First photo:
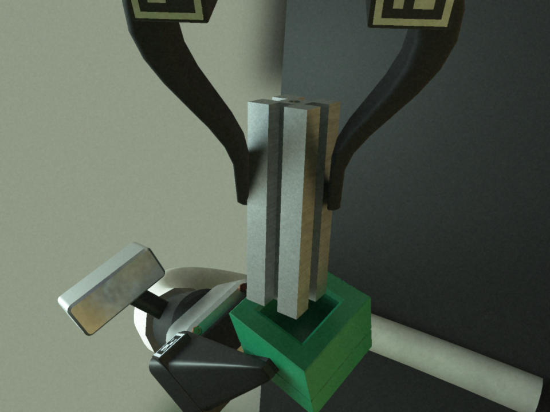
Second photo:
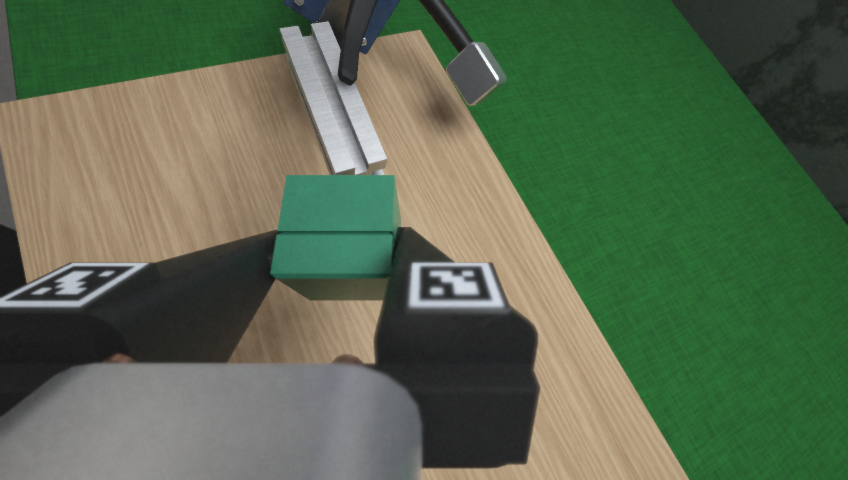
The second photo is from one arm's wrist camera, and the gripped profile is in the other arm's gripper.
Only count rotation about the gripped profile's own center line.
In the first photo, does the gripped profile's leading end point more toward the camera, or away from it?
away
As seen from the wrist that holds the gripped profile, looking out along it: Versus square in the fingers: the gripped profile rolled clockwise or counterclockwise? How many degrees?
28° clockwise
